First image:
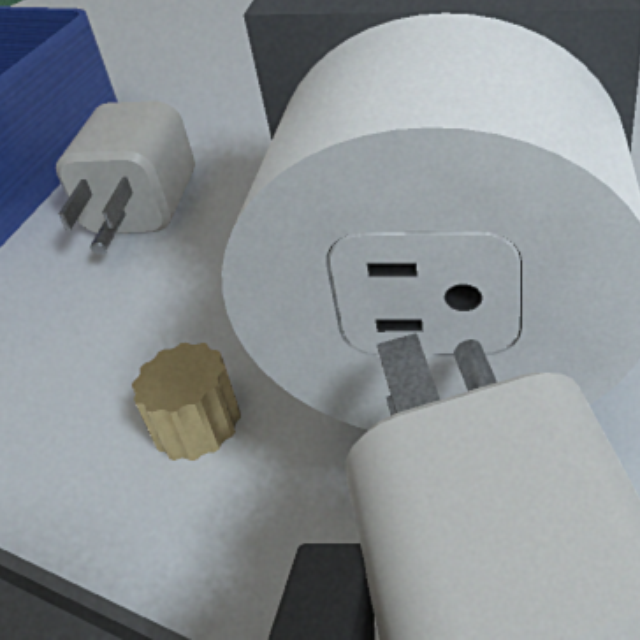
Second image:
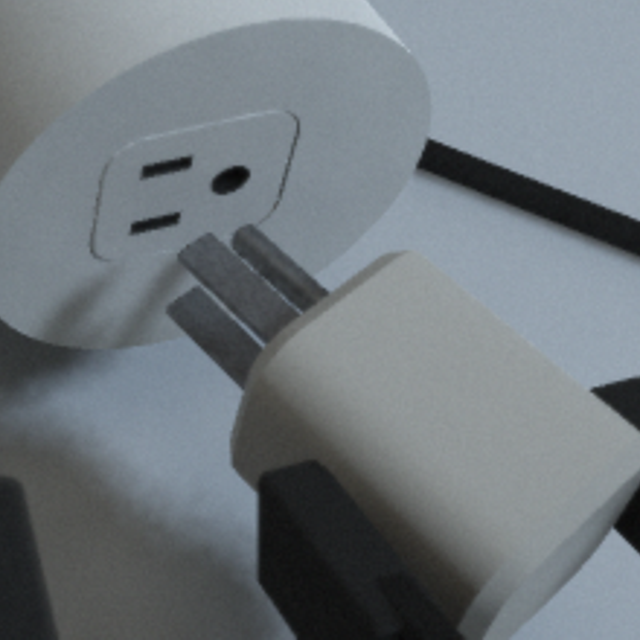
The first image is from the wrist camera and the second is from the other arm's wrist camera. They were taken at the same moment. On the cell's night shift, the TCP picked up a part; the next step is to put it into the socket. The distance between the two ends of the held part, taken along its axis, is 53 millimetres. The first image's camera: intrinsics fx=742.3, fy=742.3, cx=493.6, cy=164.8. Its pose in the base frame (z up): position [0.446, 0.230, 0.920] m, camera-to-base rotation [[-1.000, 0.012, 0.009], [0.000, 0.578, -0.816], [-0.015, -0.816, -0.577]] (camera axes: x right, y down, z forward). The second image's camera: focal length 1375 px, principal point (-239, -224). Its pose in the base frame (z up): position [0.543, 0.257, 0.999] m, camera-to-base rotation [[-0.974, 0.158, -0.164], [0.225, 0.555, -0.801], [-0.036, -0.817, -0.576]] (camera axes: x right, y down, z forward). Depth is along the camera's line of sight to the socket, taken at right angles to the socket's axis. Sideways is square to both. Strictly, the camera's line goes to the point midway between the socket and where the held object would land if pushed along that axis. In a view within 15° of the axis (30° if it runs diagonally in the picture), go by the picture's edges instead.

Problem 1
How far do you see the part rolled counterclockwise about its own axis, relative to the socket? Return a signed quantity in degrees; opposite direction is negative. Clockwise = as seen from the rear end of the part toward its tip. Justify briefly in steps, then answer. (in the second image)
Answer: Across its tip, its midline runs from (170, 282) to (250, 227)
Matched to the socket, that would run from (171, 281) to (250, 227)
So it's rolled about 1° counterclockwise
Answer: 1
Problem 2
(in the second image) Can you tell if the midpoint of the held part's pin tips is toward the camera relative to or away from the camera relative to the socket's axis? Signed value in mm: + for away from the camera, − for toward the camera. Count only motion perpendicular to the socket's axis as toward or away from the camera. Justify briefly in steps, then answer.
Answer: The second image: tip at (211, 254), socket at (193, 188)
The first image: tip at (431, 358), socket at (427, 298)
Let g be the gap along the axis, d the offset away from the second image's camera, and s the offset to the right in the second image
s ≈ -2.6 mm
In the second image it looks 8.9 mm out along the axis: 0.86 g + 0.52 d = 8.9
In the first image it looks 1.7 mm across the axis (right is positive): 0.57 d + 0.82 s = 1.7
Solving: g = 6.3 mm, d = 6.7 mm
Answer: 6.7
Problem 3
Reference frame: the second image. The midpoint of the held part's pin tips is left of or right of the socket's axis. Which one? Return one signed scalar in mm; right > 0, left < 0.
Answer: -2.6
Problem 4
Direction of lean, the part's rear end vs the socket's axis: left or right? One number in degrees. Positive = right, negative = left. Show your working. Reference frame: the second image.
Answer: Tip at (211, 254)
50 mm back along its center line: (531, 552)
If it were straight, that would be at (421, 612)
The difference has a component of 128.1 px right
At about 8.6 px/mm, that's 128.1 / 8.6 = 14.9 mm
Its rear end leans asin(14.9 / 50) = 17° that way, so its tip points left
Answer: 17
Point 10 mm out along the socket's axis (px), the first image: (422, 345)
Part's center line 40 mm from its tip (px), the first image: (521, 604)
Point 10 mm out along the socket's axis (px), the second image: (227, 245)
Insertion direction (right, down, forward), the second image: [-0.22, -0.55, 0.80]
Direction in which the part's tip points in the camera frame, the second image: [-0.54, -0.47, 0.70]
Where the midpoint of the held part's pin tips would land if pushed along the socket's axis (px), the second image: (190, 218)
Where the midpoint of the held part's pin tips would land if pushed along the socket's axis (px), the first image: (434, 328)
